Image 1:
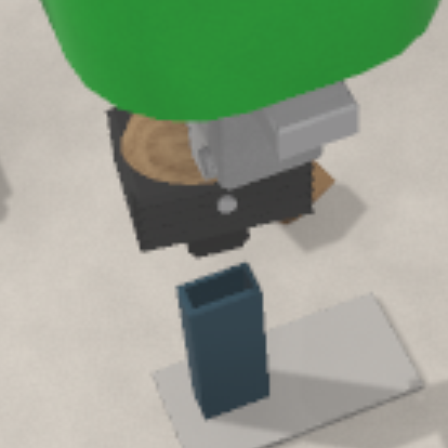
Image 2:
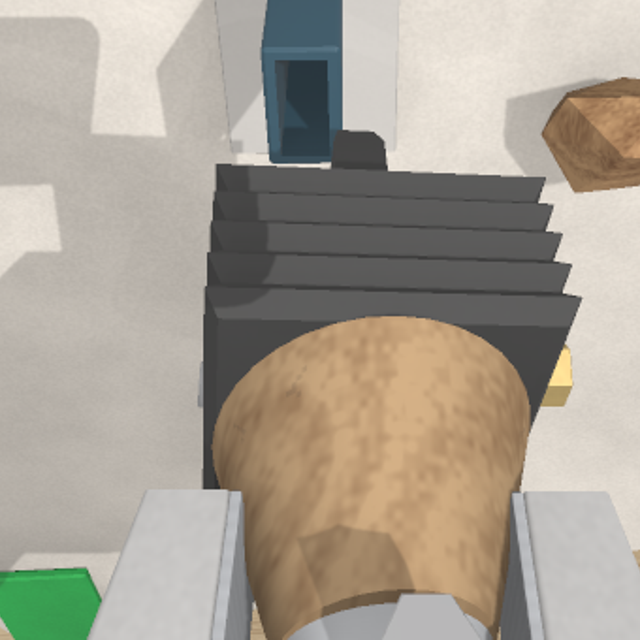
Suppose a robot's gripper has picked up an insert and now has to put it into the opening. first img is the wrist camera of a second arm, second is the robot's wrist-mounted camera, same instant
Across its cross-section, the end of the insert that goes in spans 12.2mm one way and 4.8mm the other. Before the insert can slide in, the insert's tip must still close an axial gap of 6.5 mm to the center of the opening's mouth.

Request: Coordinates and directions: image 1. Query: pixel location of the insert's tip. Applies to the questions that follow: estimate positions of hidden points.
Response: (216, 246)
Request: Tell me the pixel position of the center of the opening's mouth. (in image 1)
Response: (218, 287)
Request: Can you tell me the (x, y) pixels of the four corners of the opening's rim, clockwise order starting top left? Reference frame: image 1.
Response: (183, 288), (243, 267), (253, 287), (193, 309)
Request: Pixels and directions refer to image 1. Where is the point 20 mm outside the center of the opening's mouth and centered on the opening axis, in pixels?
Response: (211, 226)
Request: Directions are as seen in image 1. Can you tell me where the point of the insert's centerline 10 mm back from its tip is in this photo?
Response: (214, 213)
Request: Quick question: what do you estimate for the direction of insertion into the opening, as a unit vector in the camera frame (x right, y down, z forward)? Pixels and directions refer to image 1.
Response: [0.03, 0.61, 0.79]
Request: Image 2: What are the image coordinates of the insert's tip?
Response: (351, 164)
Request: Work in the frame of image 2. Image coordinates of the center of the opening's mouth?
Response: (303, 110)
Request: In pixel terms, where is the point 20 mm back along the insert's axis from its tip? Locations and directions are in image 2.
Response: (362, 323)
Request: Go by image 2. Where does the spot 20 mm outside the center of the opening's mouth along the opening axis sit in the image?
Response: (295, 246)
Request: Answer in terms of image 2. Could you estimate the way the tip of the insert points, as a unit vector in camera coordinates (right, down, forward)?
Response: [-0.06, -0.62, 0.78]
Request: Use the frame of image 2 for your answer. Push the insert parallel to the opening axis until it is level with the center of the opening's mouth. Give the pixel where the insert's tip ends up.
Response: (350, 124)
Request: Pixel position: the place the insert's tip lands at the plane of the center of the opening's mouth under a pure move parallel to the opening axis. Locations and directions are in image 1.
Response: (219, 265)
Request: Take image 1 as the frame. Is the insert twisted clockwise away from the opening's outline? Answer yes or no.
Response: Yes
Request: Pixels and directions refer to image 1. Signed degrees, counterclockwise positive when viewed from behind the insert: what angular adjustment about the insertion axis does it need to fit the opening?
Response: +6
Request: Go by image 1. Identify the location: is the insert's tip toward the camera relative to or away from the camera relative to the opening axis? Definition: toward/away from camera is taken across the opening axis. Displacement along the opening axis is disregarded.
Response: Away
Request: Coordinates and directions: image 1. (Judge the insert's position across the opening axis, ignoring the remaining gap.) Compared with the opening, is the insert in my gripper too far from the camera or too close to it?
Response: It's too far from the camera.
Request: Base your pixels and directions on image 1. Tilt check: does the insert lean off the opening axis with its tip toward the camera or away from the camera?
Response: Toward
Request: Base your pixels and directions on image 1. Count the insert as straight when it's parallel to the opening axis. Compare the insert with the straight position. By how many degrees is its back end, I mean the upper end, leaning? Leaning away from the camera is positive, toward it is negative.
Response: +3°
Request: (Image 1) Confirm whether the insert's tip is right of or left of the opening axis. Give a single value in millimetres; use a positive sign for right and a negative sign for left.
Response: 0.6
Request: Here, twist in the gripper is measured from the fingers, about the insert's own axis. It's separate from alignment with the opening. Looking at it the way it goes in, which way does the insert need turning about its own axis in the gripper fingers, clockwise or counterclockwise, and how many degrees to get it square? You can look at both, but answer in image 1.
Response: 6° counterclockwise
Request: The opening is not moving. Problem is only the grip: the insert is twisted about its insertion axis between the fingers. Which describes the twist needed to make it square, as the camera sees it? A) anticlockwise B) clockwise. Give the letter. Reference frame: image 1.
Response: A
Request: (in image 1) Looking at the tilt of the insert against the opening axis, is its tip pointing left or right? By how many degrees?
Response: 1 degree left
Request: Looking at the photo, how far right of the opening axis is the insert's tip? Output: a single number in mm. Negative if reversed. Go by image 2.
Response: 5.1
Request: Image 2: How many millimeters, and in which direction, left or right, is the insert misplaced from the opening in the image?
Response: 5.1 mm, right
